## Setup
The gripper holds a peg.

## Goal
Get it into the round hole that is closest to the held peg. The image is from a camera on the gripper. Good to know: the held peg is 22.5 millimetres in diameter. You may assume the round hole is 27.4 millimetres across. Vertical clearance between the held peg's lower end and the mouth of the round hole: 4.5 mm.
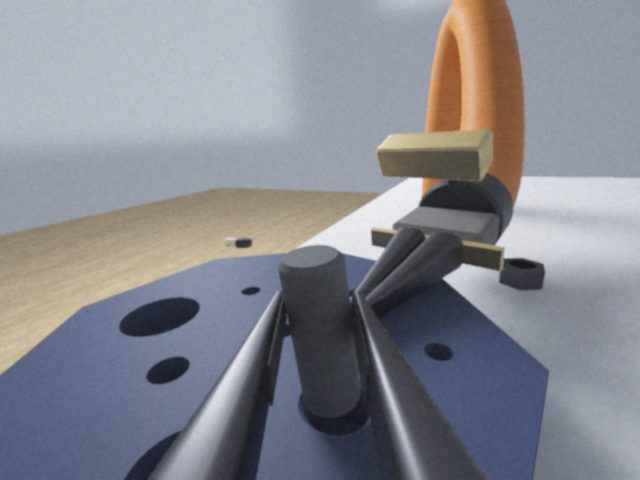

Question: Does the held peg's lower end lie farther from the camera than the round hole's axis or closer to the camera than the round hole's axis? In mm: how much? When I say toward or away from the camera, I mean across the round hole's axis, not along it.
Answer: 1.9 mm closer

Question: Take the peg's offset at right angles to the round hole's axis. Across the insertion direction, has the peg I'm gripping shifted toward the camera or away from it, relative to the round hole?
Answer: It has shifted toward the camera.

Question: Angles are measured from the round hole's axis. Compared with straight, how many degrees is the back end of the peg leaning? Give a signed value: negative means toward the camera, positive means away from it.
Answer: -2°

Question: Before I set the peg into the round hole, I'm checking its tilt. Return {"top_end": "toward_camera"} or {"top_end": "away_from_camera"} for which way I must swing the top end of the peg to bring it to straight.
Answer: {"top_end": "away_from_camera"}

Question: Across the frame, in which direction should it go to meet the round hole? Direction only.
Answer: right

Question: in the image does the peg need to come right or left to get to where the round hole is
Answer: right

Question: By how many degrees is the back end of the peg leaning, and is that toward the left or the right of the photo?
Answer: 5°, toward the left.

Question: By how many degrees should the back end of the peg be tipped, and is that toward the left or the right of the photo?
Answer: 5°, toward the right.
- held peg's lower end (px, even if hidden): x=332, y=396
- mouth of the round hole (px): x=336, y=401
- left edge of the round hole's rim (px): x=303, y=402
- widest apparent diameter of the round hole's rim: 68 px
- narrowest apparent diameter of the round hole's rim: 54 px
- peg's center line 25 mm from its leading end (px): x=324, y=344
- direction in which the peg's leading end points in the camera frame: [0.13, 0.93, 0.34]
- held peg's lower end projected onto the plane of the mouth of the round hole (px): x=332, y=405
